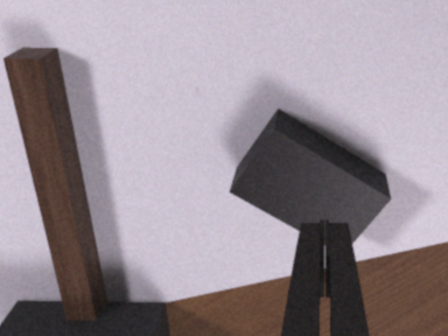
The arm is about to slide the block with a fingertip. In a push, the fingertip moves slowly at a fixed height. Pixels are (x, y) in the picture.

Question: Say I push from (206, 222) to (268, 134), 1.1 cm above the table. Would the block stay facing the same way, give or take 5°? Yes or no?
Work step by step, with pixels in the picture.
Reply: In the picture, it goes mostly up.
The center of mass is at (310, 182).
The push's line passes left of the center of mass.
Pushing up, left of the center of mass, turns it clockwise.
Answer: No
